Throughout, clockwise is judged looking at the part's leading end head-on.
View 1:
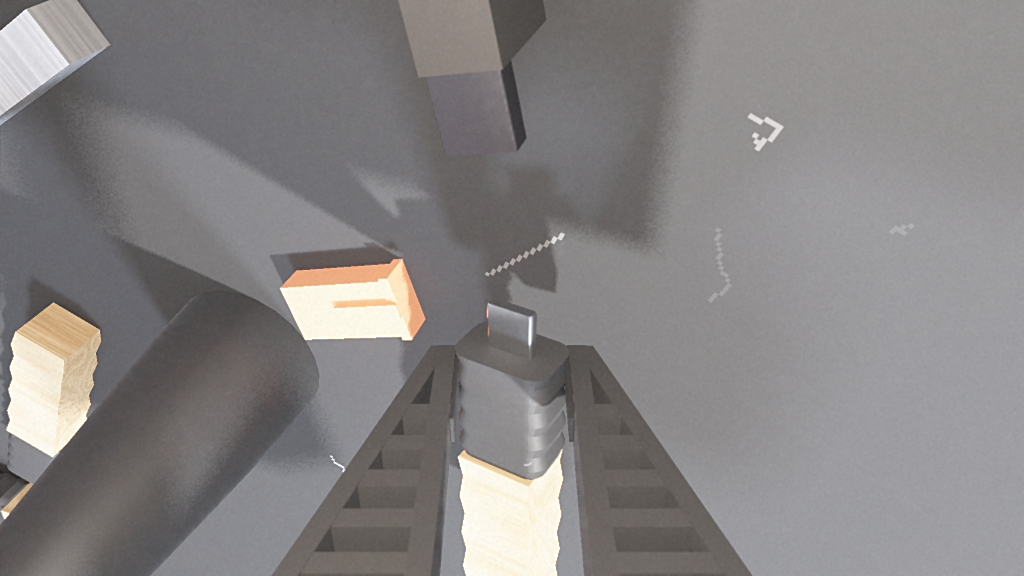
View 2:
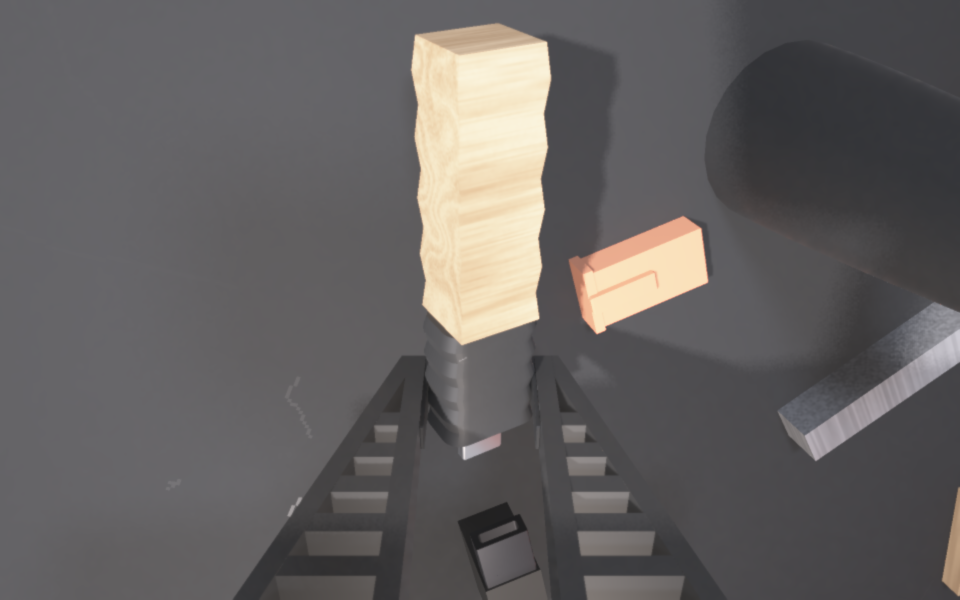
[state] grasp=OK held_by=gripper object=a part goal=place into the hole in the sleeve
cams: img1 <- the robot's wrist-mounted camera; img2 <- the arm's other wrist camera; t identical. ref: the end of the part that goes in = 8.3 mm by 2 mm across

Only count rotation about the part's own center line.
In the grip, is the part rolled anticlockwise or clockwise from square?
Clockwise
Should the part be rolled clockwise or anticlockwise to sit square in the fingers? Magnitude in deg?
30.4° anticlockwise
